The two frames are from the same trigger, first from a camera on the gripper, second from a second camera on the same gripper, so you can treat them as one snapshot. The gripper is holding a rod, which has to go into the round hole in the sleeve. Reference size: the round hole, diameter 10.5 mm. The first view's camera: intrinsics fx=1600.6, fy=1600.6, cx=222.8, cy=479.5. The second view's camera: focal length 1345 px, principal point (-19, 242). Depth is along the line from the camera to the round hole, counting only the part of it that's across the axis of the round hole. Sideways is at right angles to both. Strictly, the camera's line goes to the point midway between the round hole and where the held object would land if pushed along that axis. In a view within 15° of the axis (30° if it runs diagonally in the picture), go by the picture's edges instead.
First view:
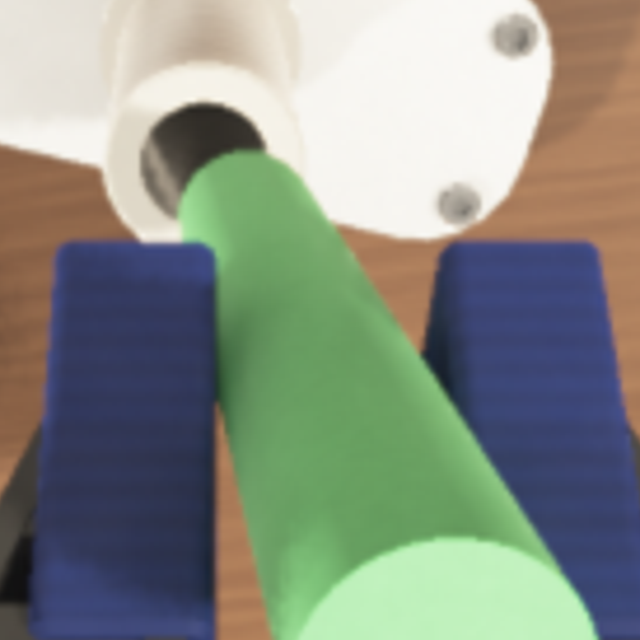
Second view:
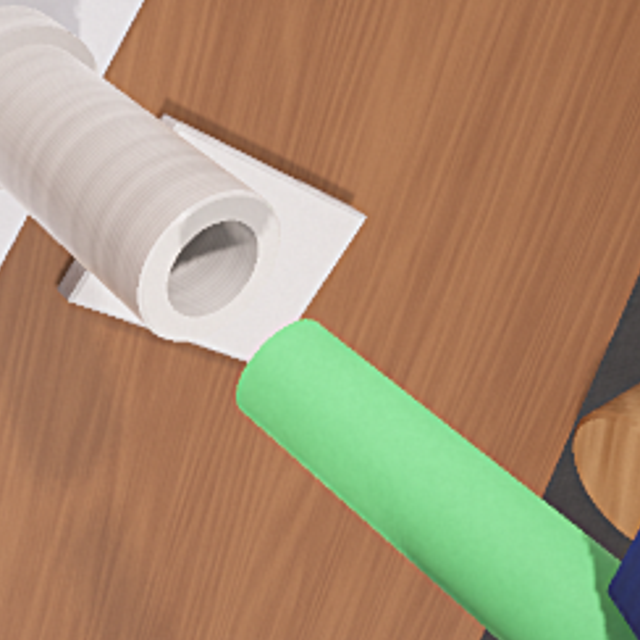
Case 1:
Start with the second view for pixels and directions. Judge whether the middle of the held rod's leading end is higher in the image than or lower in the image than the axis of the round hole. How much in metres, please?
0.003 m lower
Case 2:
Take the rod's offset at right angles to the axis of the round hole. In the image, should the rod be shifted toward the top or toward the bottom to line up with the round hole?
Toward the top
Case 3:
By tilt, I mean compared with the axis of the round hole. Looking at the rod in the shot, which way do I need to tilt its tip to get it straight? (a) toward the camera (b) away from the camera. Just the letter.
b
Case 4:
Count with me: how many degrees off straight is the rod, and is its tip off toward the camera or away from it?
8 degrees, toward the camera.
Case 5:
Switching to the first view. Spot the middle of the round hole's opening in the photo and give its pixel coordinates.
(205, 165)
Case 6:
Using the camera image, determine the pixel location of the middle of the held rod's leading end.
(247, 220)
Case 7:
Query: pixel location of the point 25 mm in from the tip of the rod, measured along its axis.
(284, 308)
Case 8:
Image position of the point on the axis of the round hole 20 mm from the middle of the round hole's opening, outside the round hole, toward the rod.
(208, 254)
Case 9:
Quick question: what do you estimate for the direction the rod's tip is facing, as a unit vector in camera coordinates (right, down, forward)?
[-0.07, -0.36, 0.93]
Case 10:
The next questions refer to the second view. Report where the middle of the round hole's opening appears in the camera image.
(213, 269)
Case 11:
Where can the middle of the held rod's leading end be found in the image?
(280, 367)
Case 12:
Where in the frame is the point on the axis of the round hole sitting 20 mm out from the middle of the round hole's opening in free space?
(354, 388)
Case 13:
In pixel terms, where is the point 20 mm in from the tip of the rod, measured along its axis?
(456, 515)
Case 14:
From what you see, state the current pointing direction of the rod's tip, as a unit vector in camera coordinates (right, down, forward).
[-0.56, -0.52, 0.65]
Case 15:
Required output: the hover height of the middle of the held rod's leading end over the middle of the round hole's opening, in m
0.012
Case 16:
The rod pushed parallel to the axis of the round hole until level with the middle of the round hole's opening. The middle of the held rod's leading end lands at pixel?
(200, 297)
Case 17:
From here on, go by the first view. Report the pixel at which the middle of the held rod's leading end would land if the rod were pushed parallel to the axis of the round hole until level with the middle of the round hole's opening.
(242, 169)
